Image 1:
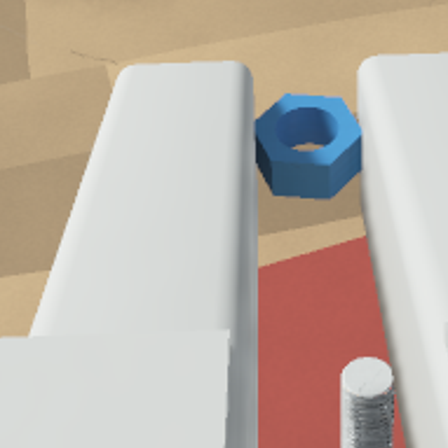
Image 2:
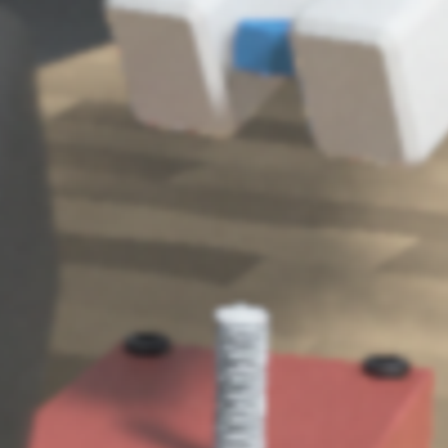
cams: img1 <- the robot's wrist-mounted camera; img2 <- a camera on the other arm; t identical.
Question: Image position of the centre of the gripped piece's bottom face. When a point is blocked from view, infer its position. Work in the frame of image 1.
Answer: (308,165)
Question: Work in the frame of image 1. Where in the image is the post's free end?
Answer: (368,376)
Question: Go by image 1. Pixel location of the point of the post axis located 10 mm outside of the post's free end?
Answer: (369,315)
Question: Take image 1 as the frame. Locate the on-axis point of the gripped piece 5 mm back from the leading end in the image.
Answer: (306,129)
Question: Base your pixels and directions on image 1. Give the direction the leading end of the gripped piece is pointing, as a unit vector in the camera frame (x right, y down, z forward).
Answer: [0.05, 0.72, 0.70]
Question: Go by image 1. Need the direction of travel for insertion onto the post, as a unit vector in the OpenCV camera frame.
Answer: [0.03, 0.74, 0.67]
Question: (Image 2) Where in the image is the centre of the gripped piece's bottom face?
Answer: (280,70)
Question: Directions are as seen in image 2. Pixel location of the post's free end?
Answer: (241,314)
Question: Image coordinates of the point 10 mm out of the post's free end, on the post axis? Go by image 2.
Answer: (244,228)
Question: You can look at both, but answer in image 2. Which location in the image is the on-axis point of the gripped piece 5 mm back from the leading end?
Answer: (283,25)
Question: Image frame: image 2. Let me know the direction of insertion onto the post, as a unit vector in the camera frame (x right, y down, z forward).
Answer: [-0.05, 0.98, 0.21]
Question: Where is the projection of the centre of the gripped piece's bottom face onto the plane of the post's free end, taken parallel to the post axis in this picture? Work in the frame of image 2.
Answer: (272,328)
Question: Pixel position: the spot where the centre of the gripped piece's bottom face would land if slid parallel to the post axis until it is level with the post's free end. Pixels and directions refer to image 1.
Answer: (312,357)
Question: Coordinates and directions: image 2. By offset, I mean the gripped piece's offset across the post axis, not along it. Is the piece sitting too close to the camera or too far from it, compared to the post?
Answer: Too close
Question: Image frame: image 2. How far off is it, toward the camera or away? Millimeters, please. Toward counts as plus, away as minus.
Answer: +5.8 mm
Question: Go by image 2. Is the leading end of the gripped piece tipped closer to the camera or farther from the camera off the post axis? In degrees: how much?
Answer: 1° closer
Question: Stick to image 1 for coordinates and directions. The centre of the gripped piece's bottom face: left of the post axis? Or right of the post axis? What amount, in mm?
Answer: 6.2 mm left
